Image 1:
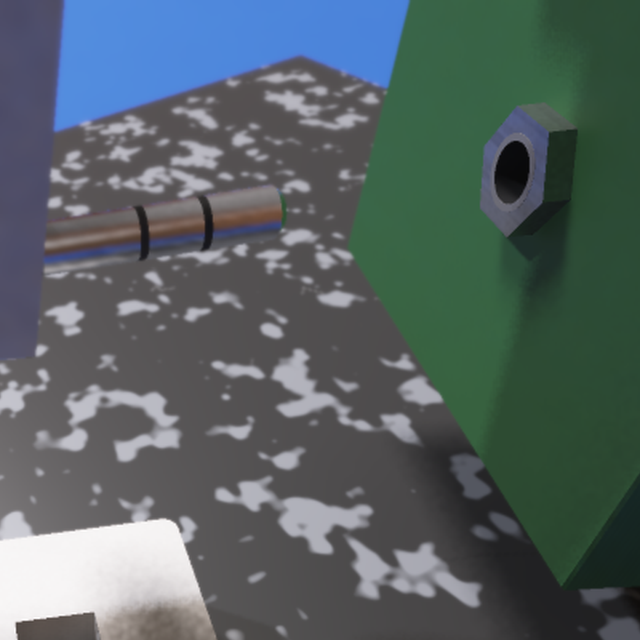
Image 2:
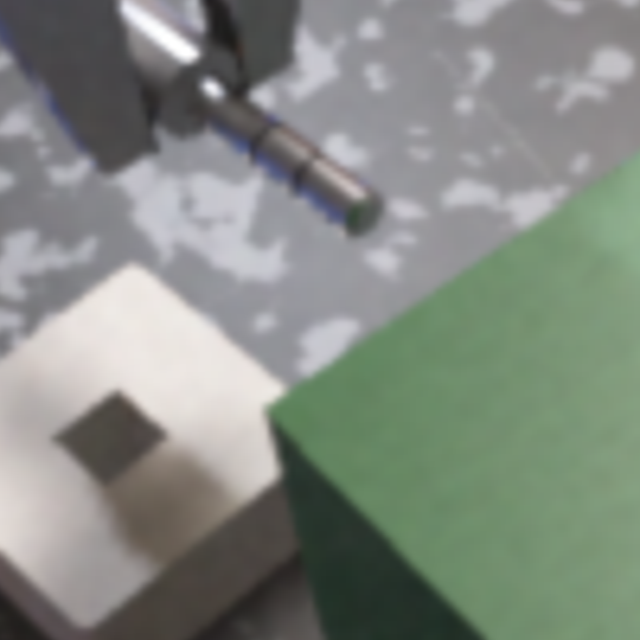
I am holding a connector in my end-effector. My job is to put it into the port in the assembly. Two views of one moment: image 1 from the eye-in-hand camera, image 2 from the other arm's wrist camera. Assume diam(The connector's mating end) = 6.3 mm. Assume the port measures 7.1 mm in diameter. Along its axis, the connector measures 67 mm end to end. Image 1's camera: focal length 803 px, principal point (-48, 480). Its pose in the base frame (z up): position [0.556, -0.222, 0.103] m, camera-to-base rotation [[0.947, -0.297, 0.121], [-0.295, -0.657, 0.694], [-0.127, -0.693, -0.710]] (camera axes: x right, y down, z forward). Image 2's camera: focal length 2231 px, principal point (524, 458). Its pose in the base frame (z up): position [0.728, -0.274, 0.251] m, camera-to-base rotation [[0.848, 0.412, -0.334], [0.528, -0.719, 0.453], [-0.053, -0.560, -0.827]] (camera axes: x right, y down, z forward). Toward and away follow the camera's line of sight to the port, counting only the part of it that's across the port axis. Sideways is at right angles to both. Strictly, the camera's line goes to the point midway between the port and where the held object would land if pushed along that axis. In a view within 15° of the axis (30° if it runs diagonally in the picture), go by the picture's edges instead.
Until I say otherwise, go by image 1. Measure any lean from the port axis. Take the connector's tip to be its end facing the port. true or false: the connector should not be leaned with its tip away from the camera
true

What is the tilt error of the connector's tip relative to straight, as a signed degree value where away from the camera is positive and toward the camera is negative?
+5°

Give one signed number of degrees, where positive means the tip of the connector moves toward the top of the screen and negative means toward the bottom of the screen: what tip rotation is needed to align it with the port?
-3

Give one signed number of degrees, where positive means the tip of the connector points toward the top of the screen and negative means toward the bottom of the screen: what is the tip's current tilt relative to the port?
3
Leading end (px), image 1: (279, 211)
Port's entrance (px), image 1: (511, 172)
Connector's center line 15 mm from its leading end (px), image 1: (155, 231)
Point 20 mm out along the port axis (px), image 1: (334, 192)
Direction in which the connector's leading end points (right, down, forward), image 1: [0.99, -0.15, -0.03]
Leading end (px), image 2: (369, 219)
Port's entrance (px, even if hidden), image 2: (525, 343)
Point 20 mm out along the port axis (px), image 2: (414, 240)
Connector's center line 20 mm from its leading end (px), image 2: (255, 134)
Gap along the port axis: 26.7 mm
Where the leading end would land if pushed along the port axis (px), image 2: (515, 355)
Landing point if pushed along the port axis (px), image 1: (515, 186)

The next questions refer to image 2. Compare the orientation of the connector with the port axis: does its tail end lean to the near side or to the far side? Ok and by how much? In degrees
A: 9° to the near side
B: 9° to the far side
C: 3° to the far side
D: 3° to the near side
D

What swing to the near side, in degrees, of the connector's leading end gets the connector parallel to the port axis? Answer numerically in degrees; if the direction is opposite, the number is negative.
3

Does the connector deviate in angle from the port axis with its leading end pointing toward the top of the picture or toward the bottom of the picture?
Up
